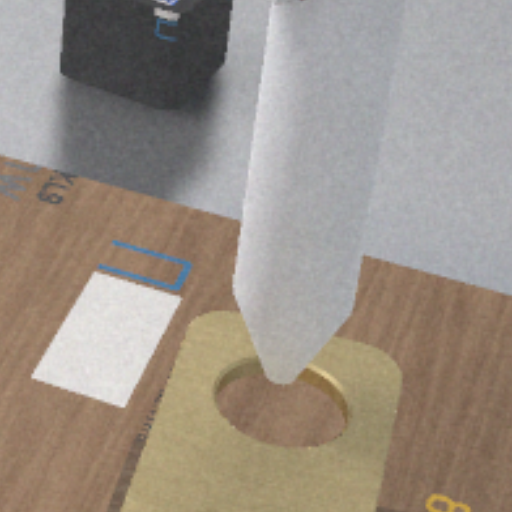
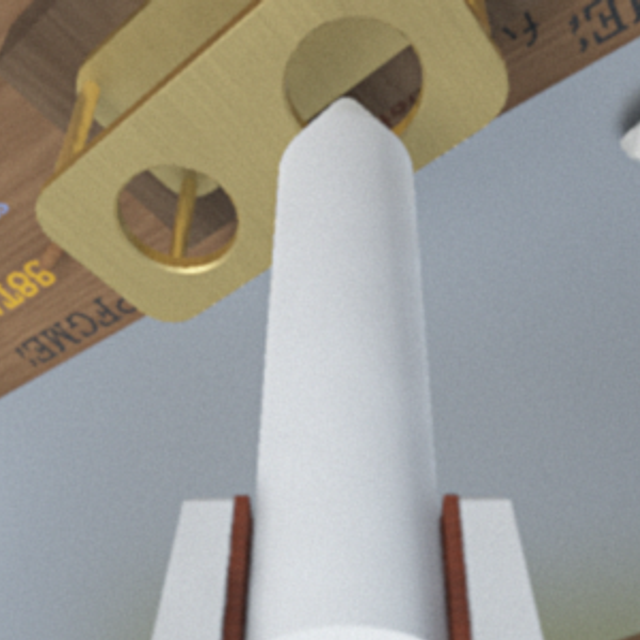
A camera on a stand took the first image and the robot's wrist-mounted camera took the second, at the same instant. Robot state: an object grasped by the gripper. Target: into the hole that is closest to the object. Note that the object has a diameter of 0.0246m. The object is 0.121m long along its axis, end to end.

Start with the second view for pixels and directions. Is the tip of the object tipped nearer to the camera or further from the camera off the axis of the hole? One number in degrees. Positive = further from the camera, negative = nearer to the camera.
0

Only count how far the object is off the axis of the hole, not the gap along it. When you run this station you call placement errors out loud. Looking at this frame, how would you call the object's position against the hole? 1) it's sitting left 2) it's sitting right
1

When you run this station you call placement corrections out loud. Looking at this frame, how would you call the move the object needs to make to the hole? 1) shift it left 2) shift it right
2

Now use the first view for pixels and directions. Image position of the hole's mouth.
(282, 400)

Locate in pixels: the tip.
(280, 375)

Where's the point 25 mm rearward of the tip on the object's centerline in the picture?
(294, 283)

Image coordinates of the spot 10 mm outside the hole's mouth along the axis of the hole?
(287, 365)

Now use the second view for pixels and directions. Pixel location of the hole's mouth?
(354, 91)

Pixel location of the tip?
(345, 112)

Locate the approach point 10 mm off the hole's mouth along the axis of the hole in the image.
(355, 118)

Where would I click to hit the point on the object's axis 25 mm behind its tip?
(345, 189)

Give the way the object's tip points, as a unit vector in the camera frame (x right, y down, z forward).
[0.01, -0.81, 0.58]

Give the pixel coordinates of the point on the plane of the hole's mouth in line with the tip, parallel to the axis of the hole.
(345, 91)

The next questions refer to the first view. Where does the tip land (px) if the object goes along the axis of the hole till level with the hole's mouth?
(275, 403)

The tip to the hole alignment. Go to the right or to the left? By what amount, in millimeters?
1 mm right

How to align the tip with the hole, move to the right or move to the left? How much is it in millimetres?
1 mm right
